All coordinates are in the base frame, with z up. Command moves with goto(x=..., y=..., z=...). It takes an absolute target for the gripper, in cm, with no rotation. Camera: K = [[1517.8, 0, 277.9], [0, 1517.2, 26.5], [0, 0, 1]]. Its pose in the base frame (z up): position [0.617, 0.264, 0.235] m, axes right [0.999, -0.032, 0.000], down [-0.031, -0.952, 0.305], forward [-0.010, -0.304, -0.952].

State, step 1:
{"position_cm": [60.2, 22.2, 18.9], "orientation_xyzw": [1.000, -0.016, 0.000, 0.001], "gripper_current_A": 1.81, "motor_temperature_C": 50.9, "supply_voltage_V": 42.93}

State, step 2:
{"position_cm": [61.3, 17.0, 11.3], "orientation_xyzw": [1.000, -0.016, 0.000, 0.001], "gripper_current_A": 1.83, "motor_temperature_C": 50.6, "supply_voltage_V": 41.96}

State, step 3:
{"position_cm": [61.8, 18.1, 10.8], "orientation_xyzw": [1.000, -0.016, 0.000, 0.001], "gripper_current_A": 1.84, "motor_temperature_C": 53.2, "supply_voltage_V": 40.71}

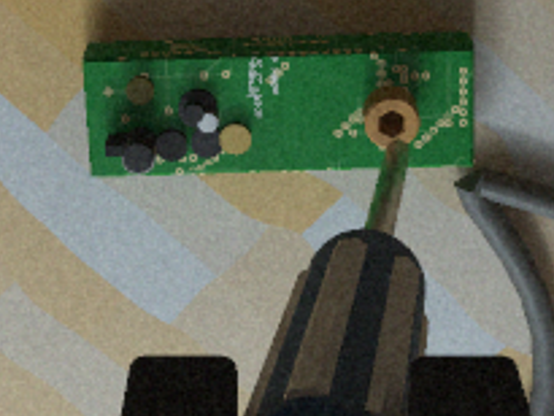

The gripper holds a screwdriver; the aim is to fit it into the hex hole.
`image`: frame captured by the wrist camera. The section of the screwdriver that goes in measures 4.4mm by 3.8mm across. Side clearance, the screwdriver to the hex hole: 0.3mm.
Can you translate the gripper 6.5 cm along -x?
goto(x=55.3, y=18.1, z=10.8)
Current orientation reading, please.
[1.000, -0.016, 0.000, 0.001]
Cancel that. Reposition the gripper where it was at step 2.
goto(x=61.3, y=17.0, z=11.3)
